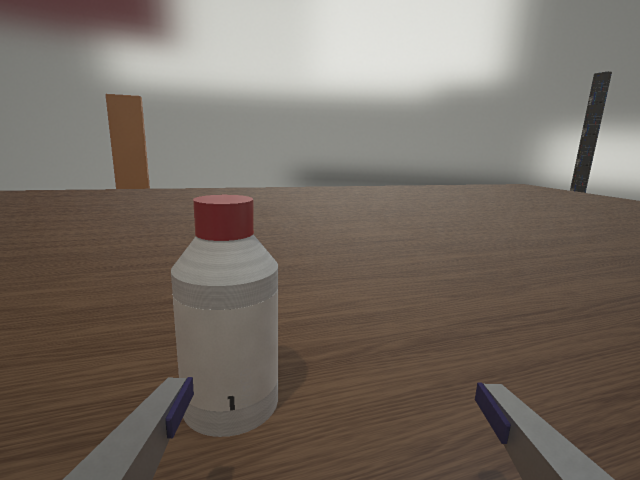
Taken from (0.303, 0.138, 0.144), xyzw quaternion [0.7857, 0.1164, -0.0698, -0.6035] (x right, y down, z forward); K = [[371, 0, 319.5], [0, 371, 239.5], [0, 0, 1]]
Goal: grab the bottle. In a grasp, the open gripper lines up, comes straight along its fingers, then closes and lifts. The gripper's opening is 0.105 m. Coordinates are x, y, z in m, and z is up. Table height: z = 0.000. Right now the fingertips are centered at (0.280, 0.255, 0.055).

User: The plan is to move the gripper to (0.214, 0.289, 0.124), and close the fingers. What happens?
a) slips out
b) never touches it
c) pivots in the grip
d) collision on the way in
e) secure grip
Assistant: b
